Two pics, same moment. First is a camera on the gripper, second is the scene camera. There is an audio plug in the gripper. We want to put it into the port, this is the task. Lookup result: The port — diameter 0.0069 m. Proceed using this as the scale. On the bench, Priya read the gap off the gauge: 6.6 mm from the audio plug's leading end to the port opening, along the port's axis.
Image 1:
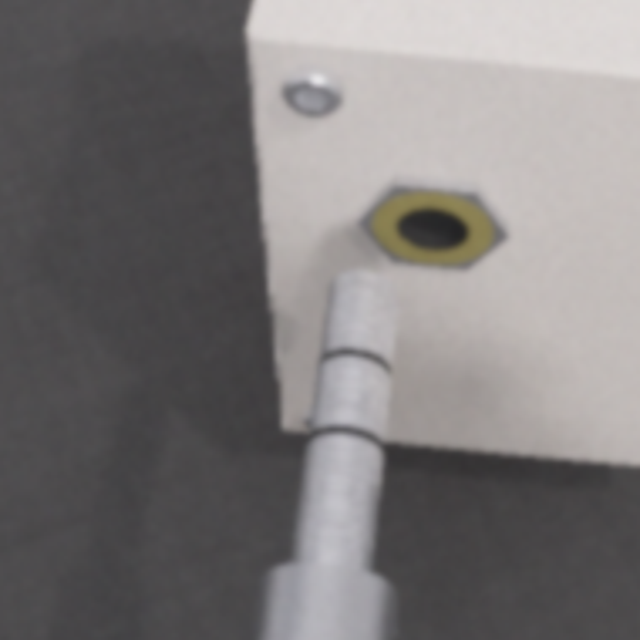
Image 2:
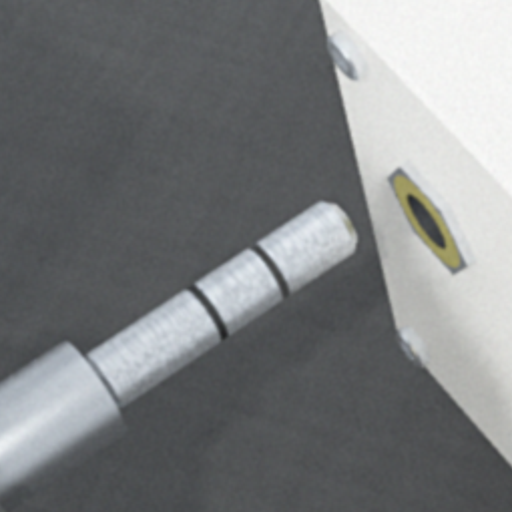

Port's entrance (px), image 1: [433, 229]
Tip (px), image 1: [364, 282]
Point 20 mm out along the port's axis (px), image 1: [411, 419]
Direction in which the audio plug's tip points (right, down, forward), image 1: [0.06, -0.78, 0.62]
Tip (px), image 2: [343, 222]
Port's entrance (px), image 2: [426, 221]
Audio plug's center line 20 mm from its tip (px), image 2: [181, 330]
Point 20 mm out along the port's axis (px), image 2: [265, 329]
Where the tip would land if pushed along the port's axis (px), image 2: [395, 188]
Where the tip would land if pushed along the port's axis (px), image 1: [373, 224]

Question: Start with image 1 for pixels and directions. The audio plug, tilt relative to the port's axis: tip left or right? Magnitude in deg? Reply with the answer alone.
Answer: Left, 1.2°

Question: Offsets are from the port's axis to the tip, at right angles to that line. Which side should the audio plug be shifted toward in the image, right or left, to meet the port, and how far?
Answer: Right, 5.6 mm

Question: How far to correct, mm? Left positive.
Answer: -5.6 mm

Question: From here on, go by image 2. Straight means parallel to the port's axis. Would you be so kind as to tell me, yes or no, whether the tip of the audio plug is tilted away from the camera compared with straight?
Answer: Yes

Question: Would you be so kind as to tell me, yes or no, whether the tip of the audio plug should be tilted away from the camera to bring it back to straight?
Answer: No
